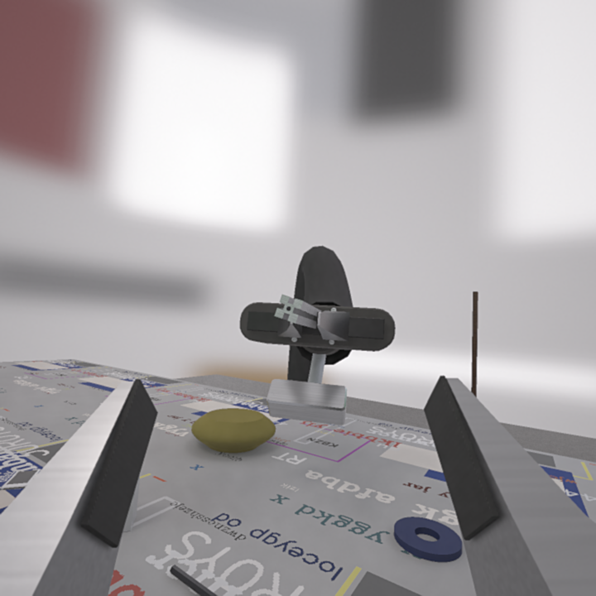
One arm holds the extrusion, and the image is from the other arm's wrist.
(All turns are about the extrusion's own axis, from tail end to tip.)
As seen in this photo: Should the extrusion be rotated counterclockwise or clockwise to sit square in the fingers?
Counterclockwise
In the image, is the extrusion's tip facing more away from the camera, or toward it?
Toward
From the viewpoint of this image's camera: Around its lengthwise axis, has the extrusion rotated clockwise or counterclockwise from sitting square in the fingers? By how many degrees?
Clockwise, 15°
